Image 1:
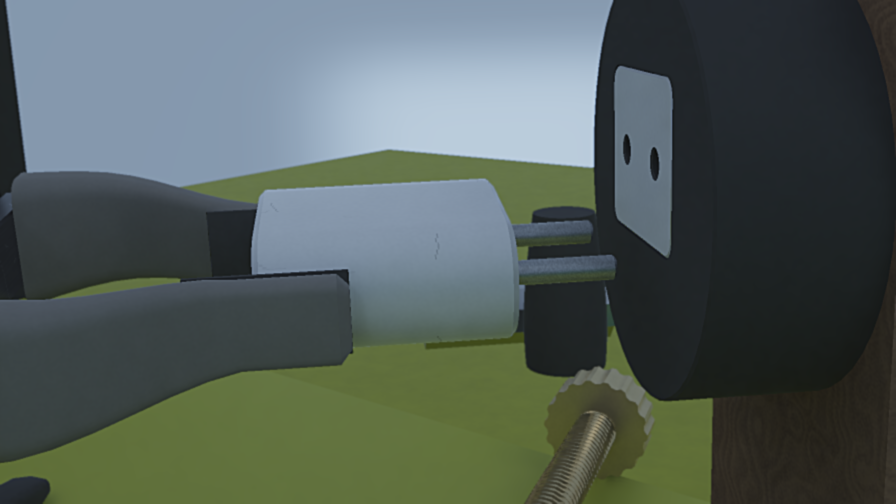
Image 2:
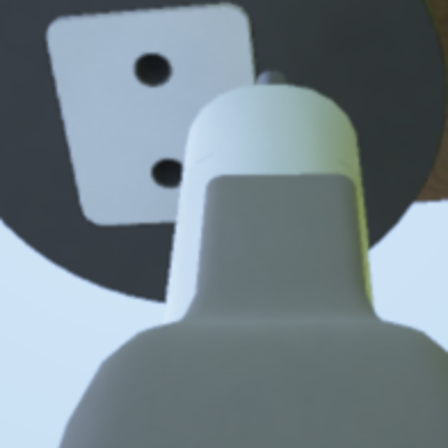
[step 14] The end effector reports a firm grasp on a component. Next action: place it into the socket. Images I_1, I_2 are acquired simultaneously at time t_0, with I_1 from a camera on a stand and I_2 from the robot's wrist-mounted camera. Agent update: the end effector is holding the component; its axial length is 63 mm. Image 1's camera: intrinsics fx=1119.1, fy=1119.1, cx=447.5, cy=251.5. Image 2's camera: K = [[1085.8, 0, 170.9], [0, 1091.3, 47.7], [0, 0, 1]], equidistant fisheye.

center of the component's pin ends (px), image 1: (602, 248)
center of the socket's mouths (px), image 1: (640, 156)
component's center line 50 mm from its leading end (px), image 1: (334, 264)
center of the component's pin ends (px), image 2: (268, 138)
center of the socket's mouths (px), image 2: (161, 123)
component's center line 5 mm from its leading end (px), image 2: (268, 156)
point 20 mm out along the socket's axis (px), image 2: (148, 198)
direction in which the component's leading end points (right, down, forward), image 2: [0.08, -0.47, 0.88]
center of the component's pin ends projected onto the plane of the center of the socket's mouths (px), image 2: (269, 112)
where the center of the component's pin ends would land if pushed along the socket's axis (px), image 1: (640, 246)
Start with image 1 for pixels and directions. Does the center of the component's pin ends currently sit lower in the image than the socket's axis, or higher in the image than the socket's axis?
lower
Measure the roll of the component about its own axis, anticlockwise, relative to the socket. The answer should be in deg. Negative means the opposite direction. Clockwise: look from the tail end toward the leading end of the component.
-8
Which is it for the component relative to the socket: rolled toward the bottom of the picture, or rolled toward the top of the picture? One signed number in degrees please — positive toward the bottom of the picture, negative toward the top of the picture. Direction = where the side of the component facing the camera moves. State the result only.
8
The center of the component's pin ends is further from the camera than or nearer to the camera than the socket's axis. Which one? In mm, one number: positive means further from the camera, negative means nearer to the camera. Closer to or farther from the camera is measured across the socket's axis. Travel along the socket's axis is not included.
2.8
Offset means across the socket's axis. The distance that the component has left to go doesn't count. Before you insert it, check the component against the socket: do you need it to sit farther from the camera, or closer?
Closer
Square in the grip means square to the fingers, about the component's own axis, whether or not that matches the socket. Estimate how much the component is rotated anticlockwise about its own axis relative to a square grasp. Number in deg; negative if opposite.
-3
